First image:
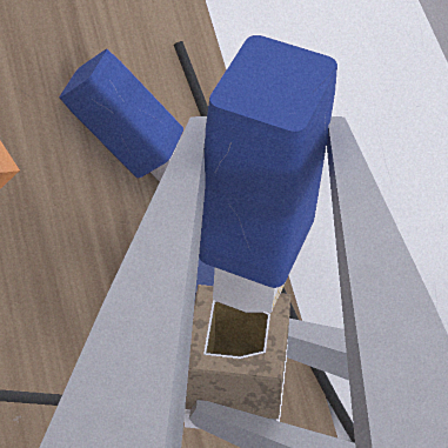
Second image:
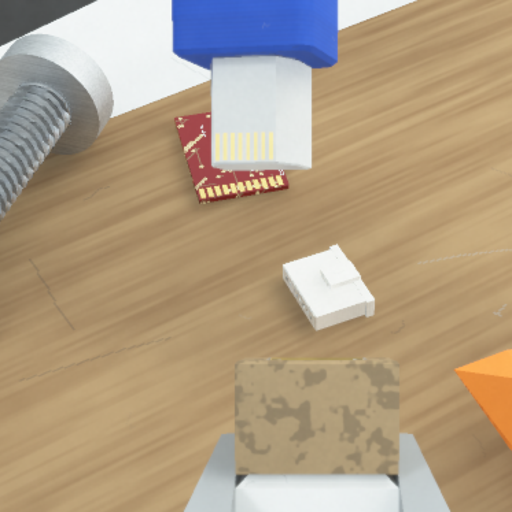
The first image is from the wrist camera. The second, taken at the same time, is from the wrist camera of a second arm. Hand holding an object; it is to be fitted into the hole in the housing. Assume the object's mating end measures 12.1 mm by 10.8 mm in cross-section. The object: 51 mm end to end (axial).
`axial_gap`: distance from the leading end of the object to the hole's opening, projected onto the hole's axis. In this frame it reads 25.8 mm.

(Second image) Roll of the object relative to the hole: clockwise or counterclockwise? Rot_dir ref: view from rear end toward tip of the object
Clockwise
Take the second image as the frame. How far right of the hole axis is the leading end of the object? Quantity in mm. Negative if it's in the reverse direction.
-8.1
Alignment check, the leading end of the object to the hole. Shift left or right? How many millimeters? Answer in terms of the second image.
8.1 mm right
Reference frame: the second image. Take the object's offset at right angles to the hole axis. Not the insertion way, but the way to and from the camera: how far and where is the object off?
3.2 mm too close to the camera
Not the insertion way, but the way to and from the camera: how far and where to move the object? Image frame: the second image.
3.2 mm farther from the camera
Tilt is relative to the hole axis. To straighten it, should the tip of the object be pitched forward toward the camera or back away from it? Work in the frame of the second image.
The tip should be pitched forward toward the camera.
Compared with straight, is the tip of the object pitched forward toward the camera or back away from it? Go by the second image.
The tip is pitched back away from the camera.
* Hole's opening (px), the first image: (238, 329)
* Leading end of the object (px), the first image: (252, 286)
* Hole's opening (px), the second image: (317, 359)
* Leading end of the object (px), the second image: (256, 167)
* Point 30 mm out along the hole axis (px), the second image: (317, 139)
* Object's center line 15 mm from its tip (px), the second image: (256, 52)
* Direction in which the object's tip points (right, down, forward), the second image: [0.00, 0.99, 0.11]
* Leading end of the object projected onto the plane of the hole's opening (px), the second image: (257, 359)
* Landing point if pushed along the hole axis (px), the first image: (249, 364)
